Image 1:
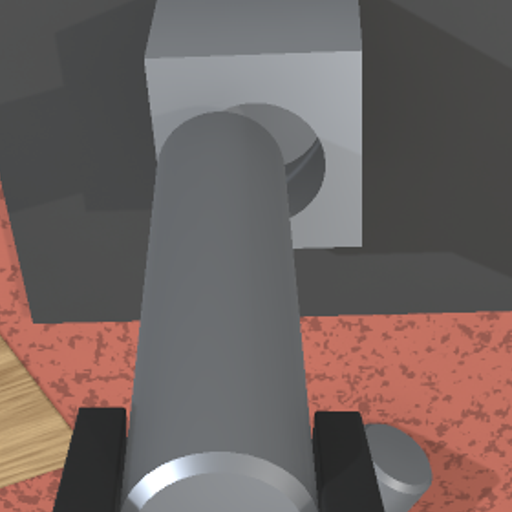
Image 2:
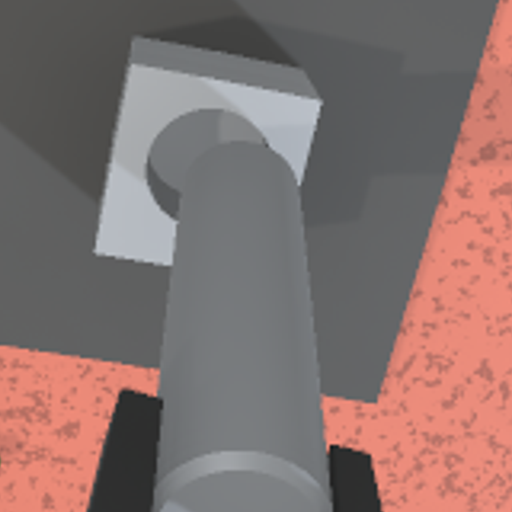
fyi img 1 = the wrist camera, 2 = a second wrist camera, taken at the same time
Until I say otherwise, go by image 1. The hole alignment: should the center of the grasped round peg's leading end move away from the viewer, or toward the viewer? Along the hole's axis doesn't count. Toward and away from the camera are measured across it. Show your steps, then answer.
Image 1: tip at (221, 169), hole at (257, 166)
Image 2: tip at (240, 192), hole at (209, 169)
Let g be the gap along the axis, d the offset away from image 1's camera, and s the offset to the right in image 1
s ≈ -8.2 mm
In image 1 it looks 1.3 mm out along the axis: 0.5 g + 0.87 d + 0.02 s = 1.3
In image 2 it looks 6.8 mm out along the axis: 0.3 g - 0.83 d - 0.46 s = 6.8
Solving: g = 5.7 mm, d = -1.6 mm
=> Away

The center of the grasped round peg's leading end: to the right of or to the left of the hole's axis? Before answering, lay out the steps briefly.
Tip at (221, 169), hole at (257, 166)
Gap along the axis ≈ 5.7 mm
Pushed straight in, it lands at (222, 157)
Its miss has a component of 35.4 px to the left
Scale that way ≈ 4.33 px/mm
Offset = 35.4 / 4.33 = 8.2 mm
=> Left

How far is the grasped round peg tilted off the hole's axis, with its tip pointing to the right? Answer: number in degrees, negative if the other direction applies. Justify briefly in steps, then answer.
Tip at (221, 169)
50 mm back along its center line: (220, 276)
If it were straight, that would be at (208, 300)
The difference has a component of 10.8 px to the right
At about 5.14 px/mm, that's 10.8 / 5.14 = 2.1 mm
Its rear end leans asin(2.1 / 50) = 2° that way, so its tip points to the left
=> -2

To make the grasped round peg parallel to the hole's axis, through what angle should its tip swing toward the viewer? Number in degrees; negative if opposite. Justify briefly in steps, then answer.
If it were straight, the grasped round peg would be seen about 30° from end-on
It's seen about 24° from end-on
Its rear end leans 30 - 24 = 6° toward the viewer, so its tip points away from the viewer
=> +6
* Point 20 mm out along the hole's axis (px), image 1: (254, 212)
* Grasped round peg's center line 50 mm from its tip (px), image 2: (239, 289)
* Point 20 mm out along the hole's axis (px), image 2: (214, 195)
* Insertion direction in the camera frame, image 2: [-0.11, -0.52, 0.85]
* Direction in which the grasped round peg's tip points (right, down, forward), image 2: [-0.03, -0.59, 0.80]
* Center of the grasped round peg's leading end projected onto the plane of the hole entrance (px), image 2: (238, 185)

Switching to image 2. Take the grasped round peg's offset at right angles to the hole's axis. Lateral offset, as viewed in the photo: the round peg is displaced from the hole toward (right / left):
Right

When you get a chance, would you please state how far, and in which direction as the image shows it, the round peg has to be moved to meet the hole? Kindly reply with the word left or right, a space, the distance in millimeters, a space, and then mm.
left 6.2 mm
